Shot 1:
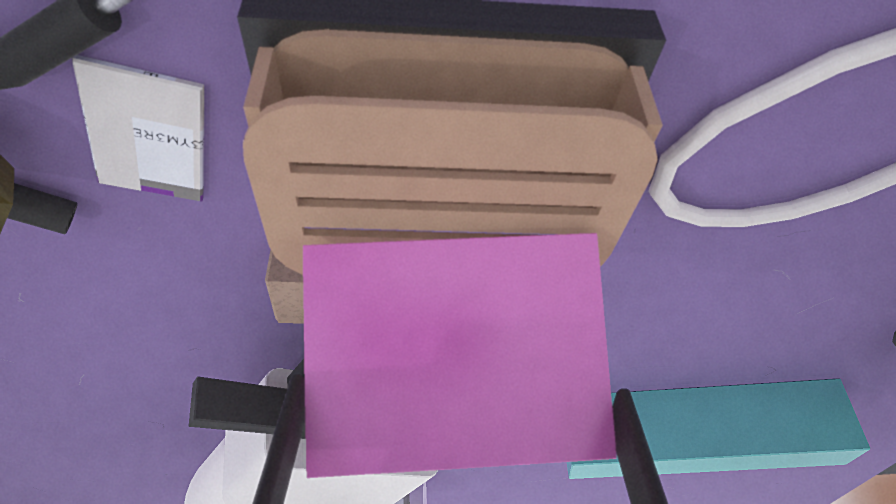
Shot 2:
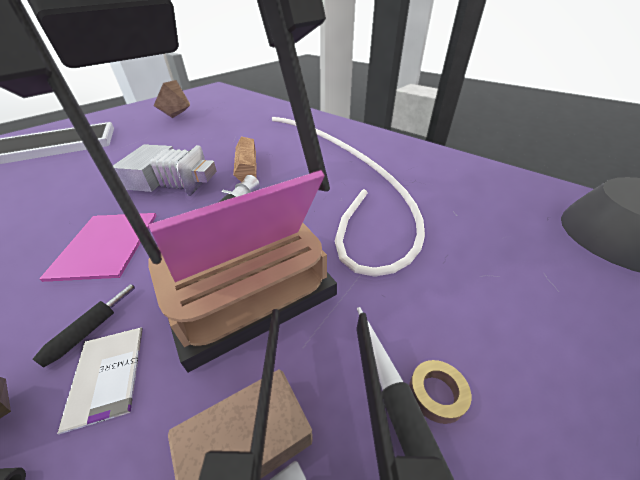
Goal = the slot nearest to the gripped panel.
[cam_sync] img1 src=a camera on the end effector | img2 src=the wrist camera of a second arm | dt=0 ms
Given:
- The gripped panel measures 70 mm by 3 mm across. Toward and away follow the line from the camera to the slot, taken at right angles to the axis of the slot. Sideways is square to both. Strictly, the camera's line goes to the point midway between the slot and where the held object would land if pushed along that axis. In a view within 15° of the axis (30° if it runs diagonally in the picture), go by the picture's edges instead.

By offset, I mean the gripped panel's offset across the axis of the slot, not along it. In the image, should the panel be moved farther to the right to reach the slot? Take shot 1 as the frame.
No

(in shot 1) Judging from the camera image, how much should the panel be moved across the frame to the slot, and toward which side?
1.0 mm toward the left

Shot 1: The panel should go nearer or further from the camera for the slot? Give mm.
Further, 2.5 mm.

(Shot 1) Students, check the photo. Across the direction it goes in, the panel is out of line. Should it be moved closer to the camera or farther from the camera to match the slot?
Farther

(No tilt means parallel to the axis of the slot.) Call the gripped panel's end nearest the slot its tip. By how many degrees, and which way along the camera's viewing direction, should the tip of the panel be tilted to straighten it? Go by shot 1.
27° away from the camera

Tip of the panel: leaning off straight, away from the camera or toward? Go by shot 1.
Toward
